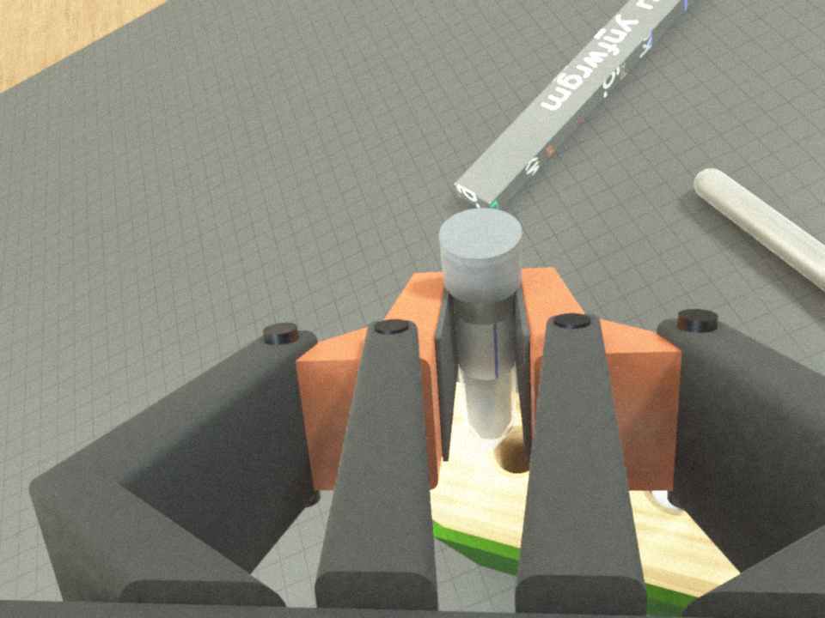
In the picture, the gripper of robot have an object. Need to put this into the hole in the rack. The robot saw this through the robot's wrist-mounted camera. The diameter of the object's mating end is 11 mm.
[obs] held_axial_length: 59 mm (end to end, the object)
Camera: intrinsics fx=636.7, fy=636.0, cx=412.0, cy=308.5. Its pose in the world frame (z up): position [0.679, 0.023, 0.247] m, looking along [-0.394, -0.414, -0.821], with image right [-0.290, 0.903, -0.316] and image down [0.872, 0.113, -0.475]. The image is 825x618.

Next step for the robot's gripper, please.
Swing the object's tail end 11° left and 16° down in the image, pivoting on its leading end. Move the object 4.5 mm right and 1.1 mm up in the image. Then push it straight in.
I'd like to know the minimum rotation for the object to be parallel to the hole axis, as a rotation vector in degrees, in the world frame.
[6, 19, 0]
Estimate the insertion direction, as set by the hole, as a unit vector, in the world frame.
[0.00, 0.00, -1.00]
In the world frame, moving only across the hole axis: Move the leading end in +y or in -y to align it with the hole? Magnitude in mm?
+y, 3.9 mm
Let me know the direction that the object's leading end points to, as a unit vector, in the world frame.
[0.32, -0.10, -0.94]
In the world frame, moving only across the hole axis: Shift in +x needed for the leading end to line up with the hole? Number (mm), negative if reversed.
-2.4
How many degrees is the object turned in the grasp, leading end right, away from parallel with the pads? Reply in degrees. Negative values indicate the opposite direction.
0
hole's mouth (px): [516, 447]
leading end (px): [490, 444]
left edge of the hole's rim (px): [491, 449]
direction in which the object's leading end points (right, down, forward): [0.11, 0.72, 0.69]
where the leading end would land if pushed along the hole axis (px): [497, 453]
